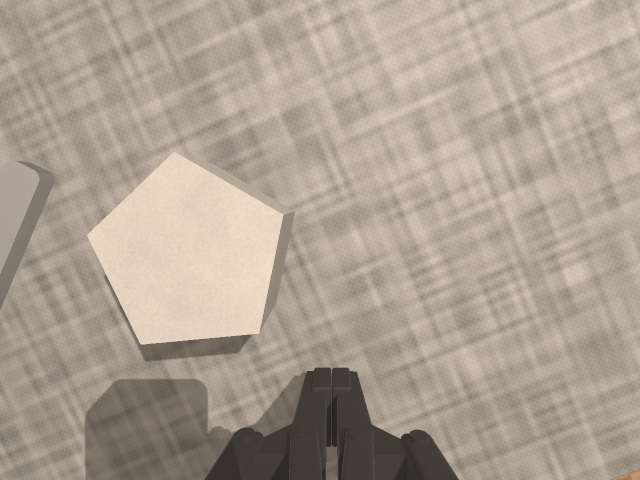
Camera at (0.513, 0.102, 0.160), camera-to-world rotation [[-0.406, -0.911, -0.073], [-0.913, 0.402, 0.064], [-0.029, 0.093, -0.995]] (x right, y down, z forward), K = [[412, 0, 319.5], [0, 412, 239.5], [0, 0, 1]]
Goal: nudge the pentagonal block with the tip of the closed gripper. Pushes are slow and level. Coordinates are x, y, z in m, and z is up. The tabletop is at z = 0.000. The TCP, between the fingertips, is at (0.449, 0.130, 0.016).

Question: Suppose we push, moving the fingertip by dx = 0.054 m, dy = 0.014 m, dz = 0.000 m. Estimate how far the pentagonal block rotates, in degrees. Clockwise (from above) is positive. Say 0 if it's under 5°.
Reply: 0
